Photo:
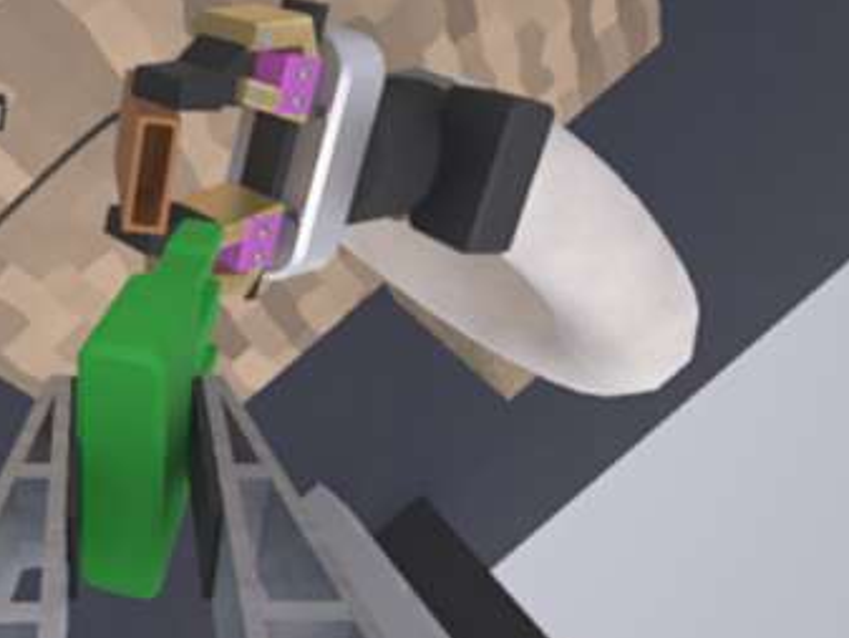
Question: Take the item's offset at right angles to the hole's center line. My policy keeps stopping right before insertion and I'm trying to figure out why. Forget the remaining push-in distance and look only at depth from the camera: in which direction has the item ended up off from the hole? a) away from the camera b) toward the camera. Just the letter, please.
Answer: b
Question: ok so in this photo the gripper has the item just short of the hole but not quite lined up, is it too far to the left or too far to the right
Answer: too far to the right
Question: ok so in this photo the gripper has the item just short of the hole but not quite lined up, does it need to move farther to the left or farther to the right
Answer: farther to the left
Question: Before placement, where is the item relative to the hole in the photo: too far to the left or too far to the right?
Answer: It's too far to the right.
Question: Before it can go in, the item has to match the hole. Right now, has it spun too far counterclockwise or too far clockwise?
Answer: counterclockwise
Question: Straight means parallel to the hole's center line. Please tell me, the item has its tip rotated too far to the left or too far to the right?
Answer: Too far to the right.
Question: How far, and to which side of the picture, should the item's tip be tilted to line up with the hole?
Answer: 18° to the left
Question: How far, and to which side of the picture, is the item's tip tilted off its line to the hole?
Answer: 18° to the right
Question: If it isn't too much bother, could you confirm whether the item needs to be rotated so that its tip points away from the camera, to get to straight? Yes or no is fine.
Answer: No
